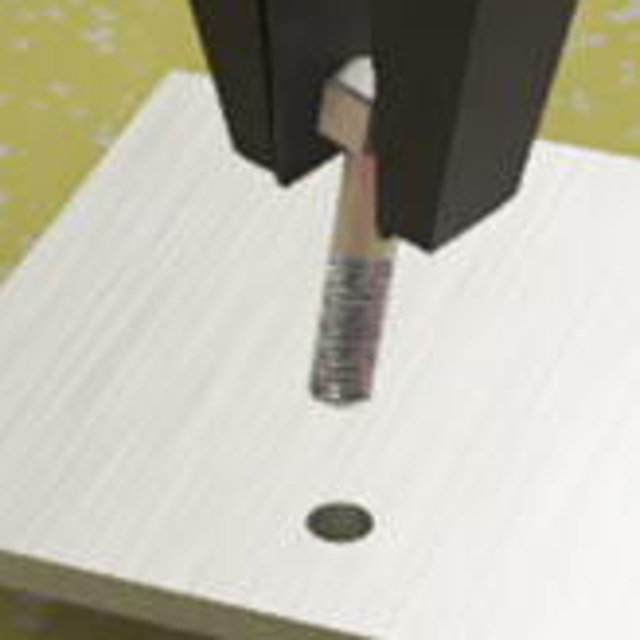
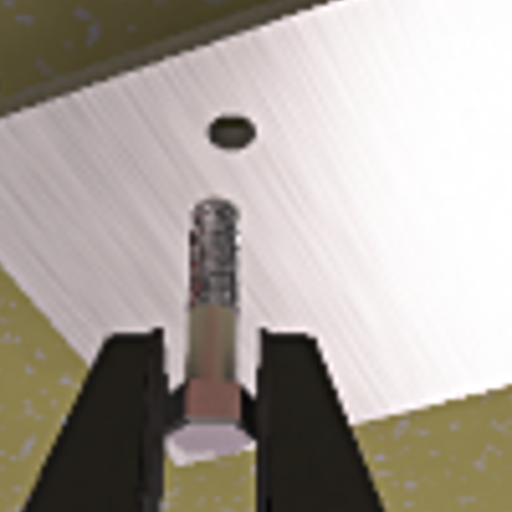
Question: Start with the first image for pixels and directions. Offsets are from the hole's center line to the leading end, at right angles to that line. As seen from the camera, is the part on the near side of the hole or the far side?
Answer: near

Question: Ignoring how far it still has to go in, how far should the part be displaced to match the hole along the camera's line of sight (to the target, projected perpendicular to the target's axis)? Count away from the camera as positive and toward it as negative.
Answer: +2 mm

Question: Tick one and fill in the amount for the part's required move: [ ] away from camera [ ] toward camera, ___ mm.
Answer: Away from camera, 2 mm

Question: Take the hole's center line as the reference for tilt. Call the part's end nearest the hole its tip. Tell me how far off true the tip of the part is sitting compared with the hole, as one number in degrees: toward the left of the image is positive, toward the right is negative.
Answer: 8°

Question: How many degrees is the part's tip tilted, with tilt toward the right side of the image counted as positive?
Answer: -8°

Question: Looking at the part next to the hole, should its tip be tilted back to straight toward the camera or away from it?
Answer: Its tip should be tilted back away from the camera.

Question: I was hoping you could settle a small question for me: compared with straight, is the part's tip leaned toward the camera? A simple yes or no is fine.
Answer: Yes
